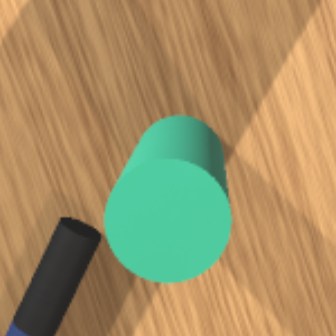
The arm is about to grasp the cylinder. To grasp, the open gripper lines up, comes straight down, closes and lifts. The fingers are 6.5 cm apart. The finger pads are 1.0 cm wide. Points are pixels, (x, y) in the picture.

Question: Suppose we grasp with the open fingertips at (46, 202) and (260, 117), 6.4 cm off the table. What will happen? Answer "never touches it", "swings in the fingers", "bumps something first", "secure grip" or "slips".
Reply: secure grip
